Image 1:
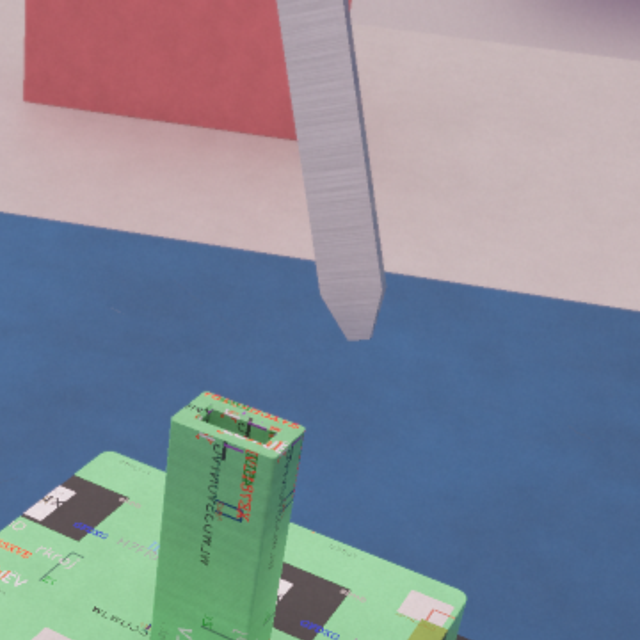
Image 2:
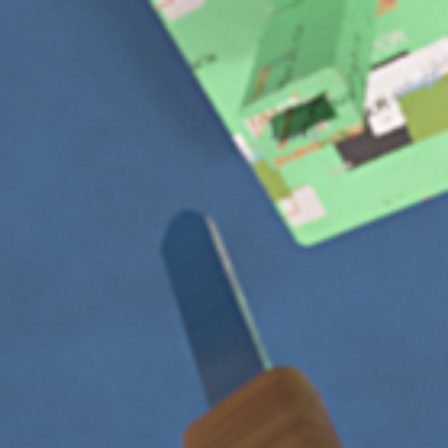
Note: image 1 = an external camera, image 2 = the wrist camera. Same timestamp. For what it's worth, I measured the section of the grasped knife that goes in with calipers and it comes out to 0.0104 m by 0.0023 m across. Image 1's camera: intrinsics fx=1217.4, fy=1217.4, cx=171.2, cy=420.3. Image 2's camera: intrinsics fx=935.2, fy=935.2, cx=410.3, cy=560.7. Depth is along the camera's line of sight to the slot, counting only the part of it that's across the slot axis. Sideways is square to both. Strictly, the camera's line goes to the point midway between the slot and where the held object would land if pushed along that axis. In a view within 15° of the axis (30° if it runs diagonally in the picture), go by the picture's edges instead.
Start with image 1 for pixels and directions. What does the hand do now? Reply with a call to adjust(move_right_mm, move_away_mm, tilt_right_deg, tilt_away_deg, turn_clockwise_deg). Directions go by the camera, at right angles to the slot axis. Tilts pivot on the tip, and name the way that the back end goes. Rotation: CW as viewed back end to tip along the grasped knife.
adjust(-18.3, 10.6, 17, -13, 4)
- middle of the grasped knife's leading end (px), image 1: (360, 339)
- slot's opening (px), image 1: (238, 423)
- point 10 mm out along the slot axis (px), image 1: (244, 375)
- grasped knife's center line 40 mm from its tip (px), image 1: (324, 86)
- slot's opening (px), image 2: (301, 120)
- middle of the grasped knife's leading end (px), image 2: (179, 216)
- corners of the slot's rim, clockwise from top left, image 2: (264, 121), (324, 93), (337, 118), (278, 145)
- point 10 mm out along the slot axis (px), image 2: (295, 145)
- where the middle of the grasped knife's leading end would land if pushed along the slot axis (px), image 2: (203, 146)
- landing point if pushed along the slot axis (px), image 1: (336, 470)
